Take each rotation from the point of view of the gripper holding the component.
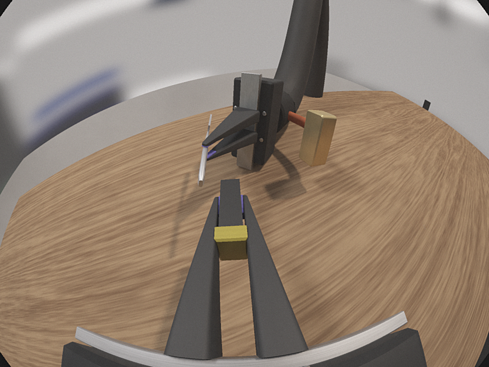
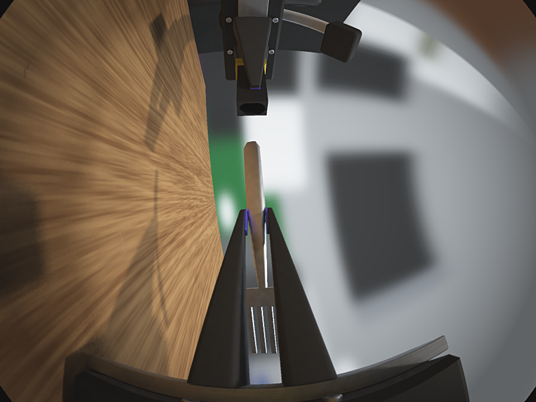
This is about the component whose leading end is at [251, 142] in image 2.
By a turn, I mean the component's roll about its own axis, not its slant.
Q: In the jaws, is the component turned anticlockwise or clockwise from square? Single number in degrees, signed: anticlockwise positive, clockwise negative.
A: +10

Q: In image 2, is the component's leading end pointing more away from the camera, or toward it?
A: away
